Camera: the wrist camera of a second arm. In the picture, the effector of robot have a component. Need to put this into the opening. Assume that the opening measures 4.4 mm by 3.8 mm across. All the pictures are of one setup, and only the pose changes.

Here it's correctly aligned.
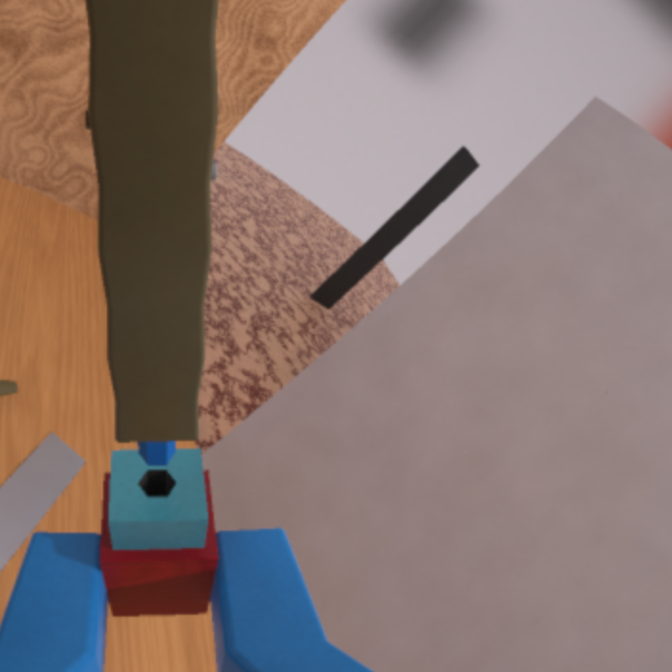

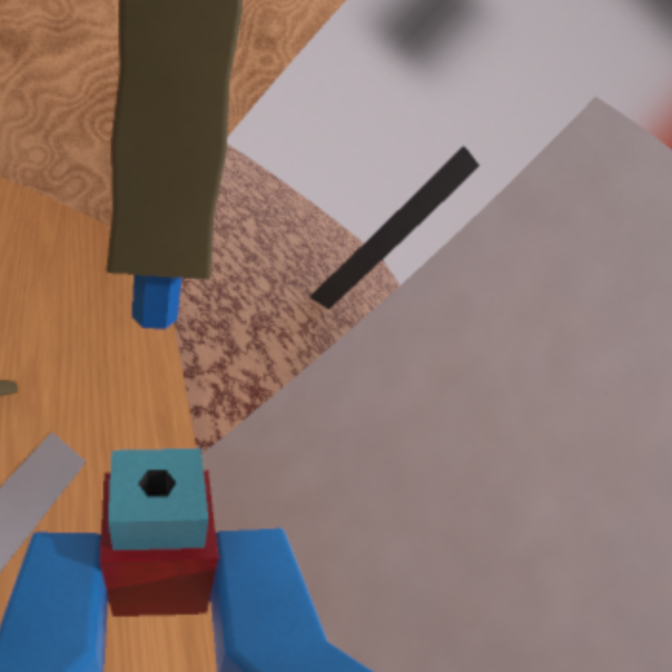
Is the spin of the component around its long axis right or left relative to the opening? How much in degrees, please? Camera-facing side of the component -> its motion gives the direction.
2° left

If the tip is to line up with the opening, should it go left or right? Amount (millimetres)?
0.1 mm right

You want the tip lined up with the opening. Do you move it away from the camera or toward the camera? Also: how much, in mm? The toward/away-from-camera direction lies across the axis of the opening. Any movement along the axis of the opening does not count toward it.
1.1 mm toward
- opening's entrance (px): (157, 483)
